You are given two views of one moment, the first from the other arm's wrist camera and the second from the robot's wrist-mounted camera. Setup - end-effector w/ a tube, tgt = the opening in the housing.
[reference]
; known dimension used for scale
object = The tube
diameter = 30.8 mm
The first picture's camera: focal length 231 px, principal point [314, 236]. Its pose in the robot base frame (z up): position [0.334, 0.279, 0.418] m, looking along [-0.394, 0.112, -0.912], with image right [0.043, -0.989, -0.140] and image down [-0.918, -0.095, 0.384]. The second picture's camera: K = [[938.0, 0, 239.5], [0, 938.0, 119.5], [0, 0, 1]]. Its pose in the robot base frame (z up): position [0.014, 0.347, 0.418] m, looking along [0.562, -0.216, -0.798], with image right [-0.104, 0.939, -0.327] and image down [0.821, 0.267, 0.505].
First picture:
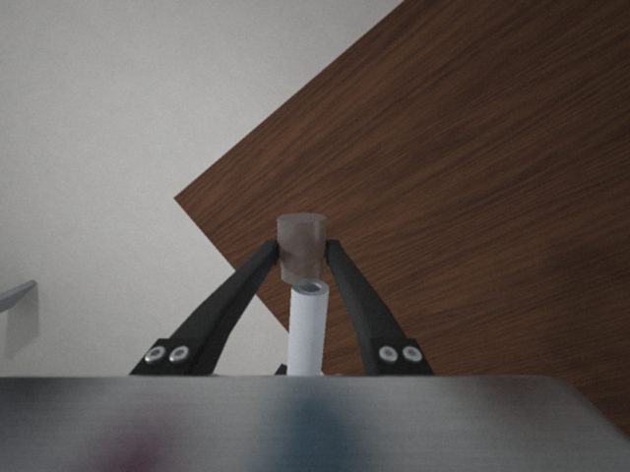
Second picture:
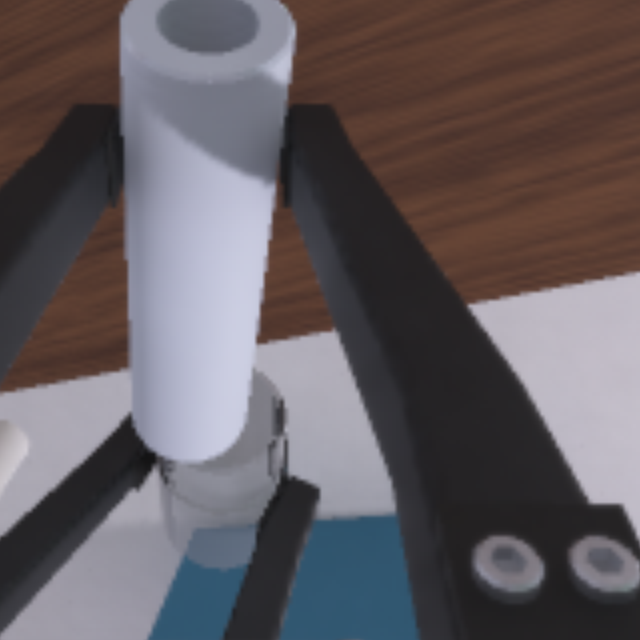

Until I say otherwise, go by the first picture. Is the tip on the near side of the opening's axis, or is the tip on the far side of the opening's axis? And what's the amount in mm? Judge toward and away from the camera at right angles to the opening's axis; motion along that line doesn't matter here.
Near side, 6 mm
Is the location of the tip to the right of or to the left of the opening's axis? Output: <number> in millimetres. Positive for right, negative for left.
6
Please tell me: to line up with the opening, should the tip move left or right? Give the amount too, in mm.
Left, 6 mm
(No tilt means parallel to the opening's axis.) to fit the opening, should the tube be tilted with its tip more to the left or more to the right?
left
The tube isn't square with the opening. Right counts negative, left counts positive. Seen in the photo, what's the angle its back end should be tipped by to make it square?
-4.4°
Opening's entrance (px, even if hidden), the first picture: [302, 275]
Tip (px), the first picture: [310, 286]
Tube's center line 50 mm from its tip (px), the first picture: [306, 338]
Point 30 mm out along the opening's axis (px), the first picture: [303, 306]
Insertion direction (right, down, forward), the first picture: [0.00, -0.96, -0.28]
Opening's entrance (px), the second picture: [222, 414]
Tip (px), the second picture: [189, 407]
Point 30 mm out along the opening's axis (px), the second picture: [221, 347]
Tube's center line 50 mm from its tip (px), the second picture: [194, 295]
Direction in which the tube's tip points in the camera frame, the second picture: [-0.06, 0.73, 0.68]
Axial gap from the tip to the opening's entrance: 7 mm
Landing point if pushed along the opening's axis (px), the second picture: [190, 422]
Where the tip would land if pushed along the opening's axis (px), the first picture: [310, 279]
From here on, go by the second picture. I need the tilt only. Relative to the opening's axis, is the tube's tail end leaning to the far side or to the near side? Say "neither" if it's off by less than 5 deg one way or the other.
neither
